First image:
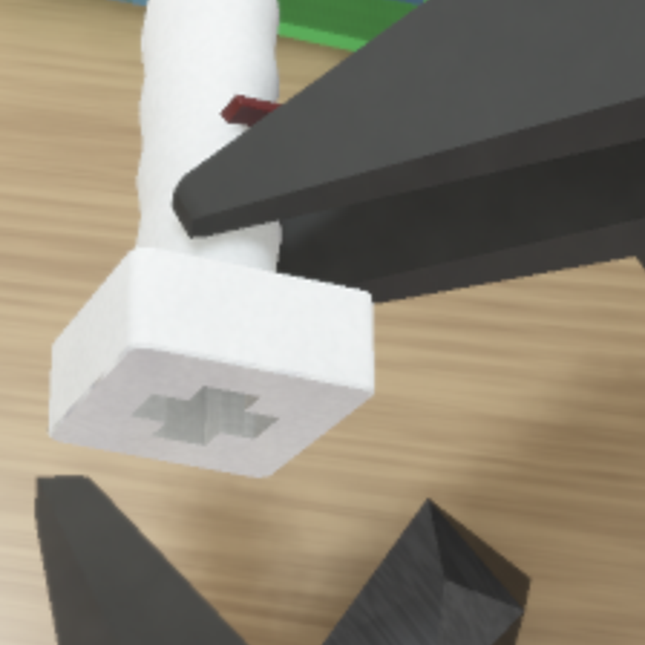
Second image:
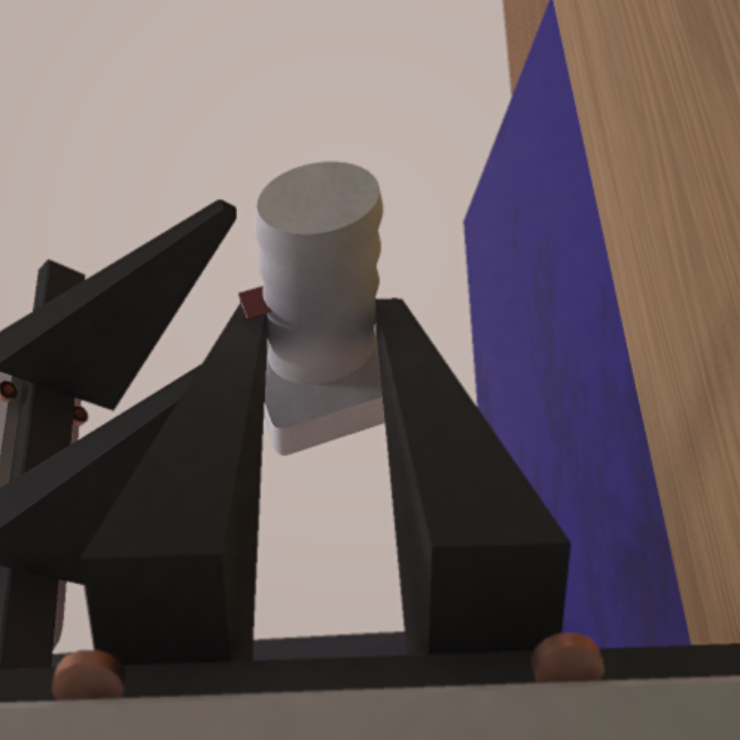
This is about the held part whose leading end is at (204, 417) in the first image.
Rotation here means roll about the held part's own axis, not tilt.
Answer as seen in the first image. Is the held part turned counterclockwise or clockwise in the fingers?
Clockwise

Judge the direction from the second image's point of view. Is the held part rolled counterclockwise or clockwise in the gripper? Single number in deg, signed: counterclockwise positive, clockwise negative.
18
